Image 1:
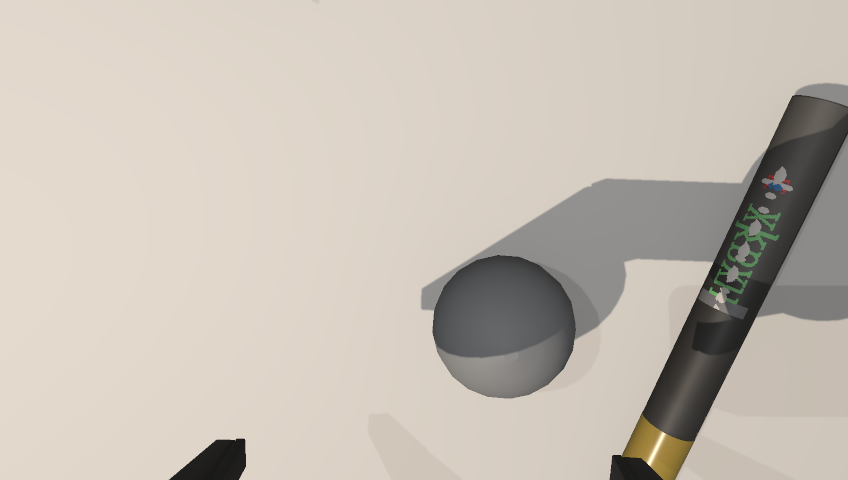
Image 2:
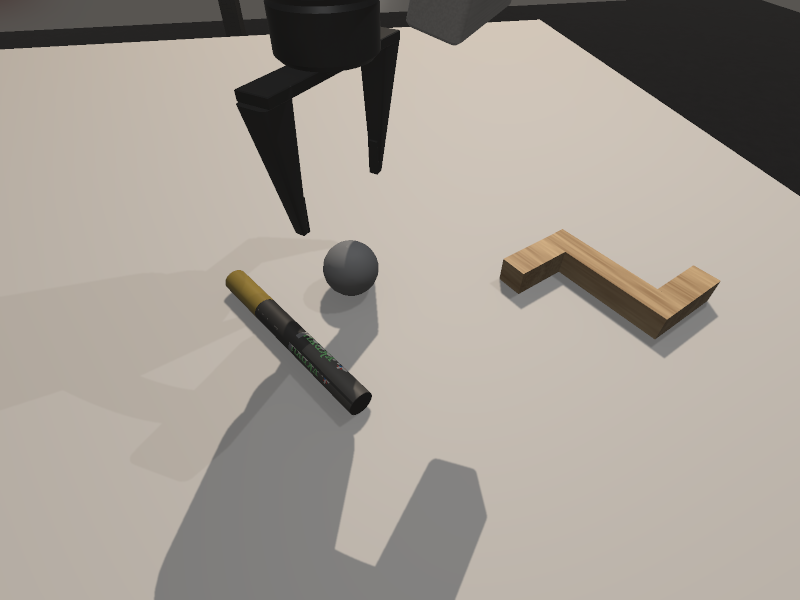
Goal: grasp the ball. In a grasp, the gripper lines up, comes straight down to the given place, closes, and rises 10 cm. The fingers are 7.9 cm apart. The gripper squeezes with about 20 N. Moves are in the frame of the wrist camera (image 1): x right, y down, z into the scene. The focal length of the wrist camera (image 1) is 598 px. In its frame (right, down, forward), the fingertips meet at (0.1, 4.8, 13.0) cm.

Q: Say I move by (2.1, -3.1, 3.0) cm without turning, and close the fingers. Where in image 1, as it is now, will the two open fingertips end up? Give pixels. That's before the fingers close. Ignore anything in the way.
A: (359, 297) and (655, 309)

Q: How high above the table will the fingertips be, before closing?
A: 2.2 cm

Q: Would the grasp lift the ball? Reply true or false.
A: true

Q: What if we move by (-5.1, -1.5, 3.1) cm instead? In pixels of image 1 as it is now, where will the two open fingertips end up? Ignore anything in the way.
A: (91, 356) and (383, 368)

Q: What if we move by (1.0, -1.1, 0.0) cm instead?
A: (291, 402) and (655, 418)

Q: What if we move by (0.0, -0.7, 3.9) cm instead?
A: (288, 376) and (567, 388)

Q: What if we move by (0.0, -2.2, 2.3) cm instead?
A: (272, 336) and (582, 348)

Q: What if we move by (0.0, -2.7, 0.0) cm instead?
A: (246, 326) and (610, 341)

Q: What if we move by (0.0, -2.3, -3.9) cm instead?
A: (170, 389) and (691, 411)

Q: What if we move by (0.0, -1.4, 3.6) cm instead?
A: (284, 356) and (569, 368)

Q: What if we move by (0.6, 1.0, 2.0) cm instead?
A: (292, 461) and (608, 475)
